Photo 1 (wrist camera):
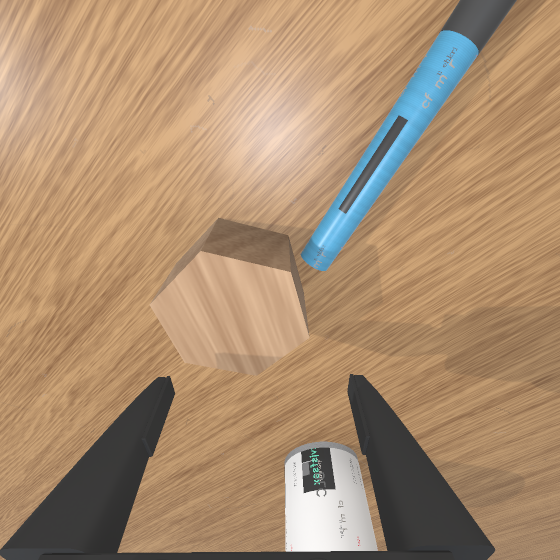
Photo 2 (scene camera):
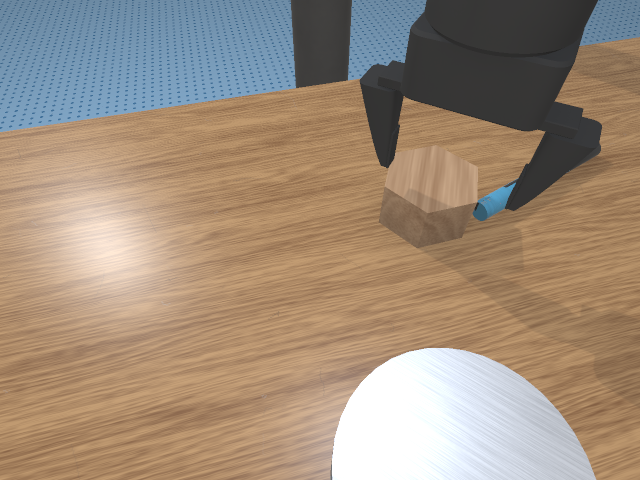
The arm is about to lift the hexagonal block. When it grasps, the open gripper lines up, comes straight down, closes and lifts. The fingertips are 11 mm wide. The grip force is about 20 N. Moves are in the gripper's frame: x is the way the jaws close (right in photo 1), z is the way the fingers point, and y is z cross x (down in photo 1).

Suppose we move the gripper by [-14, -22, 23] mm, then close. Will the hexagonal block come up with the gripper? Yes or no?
Yes

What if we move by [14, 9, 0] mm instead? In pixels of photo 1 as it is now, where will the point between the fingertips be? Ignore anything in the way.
[292, 396]

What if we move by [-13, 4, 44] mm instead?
[243, 325]
